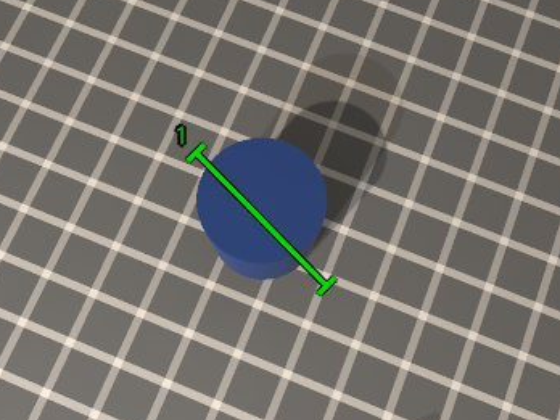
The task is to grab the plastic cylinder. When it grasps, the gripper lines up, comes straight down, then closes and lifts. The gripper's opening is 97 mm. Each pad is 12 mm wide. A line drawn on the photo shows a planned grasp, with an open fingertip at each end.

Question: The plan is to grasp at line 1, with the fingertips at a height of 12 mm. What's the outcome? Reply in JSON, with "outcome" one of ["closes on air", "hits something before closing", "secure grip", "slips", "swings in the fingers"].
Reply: {"outcome": "secure grip"}
